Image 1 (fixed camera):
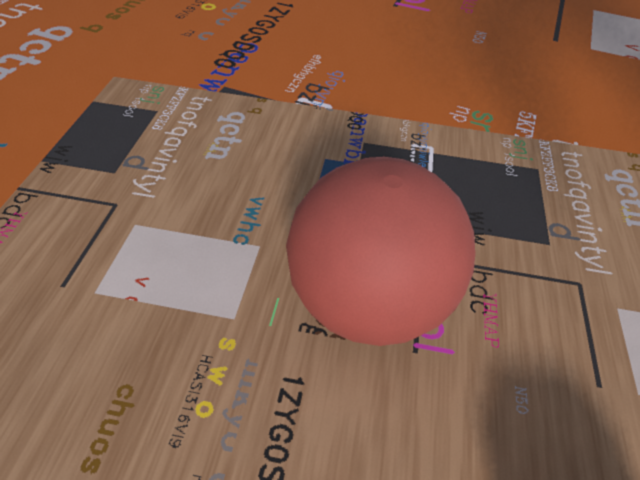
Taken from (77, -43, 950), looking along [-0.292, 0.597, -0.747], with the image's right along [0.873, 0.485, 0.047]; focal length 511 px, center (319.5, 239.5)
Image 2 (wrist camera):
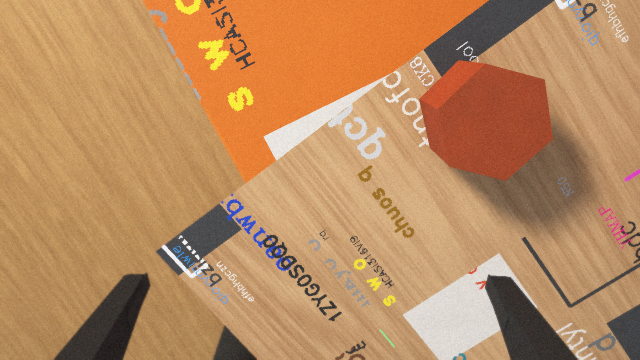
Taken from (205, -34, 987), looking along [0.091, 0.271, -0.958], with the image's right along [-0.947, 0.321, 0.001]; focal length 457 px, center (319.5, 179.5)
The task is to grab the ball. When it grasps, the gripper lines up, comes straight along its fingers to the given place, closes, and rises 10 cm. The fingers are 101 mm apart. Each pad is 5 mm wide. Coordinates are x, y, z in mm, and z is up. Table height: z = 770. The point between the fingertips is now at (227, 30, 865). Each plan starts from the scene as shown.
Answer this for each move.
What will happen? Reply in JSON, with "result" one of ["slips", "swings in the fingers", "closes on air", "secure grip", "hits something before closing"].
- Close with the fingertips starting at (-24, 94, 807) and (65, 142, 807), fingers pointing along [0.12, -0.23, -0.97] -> {"result": "closes on air"}
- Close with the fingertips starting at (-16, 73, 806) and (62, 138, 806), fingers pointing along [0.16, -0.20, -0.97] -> {"result": "slips"}
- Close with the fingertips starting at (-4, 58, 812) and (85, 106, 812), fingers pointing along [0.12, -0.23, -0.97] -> {"result": "secure grip"}
